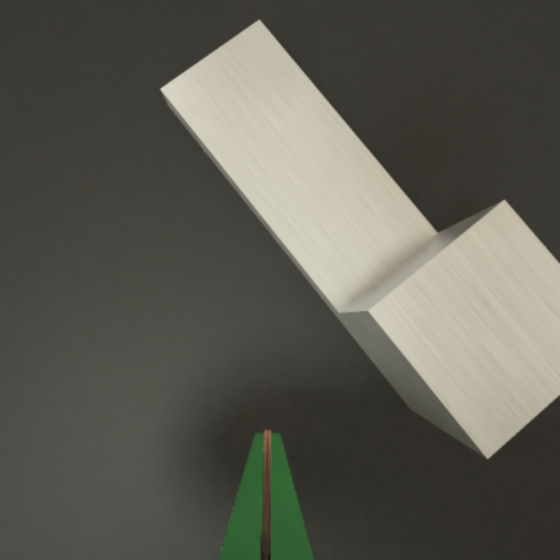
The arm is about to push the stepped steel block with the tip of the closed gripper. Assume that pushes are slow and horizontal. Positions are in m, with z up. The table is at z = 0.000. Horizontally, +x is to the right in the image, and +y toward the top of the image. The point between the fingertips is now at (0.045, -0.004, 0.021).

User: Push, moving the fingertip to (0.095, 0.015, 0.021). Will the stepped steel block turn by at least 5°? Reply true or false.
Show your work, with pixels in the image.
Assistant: The push goes from (267, 446) to (428, 380).
In the image, it goes mostly right.
The center of mass is at (392, 264). Projected to the push's height, it's at (396, 262).
The push's line passes below the center of mass.
Pushing right, below the center of mass, turns it counterclockwise.
Answer: true
